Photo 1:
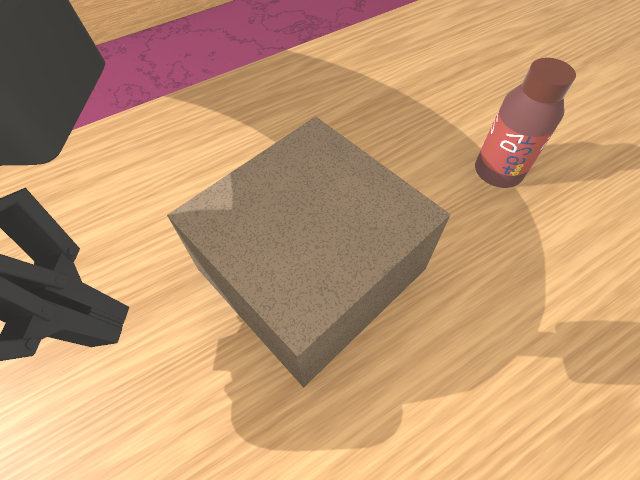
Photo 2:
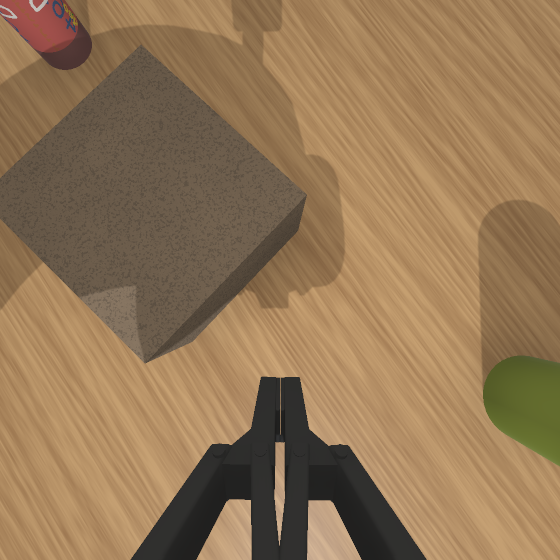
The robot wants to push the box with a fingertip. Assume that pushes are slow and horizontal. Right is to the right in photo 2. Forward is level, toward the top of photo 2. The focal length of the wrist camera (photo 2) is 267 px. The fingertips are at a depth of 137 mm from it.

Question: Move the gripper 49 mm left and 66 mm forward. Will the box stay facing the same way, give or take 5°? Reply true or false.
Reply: true
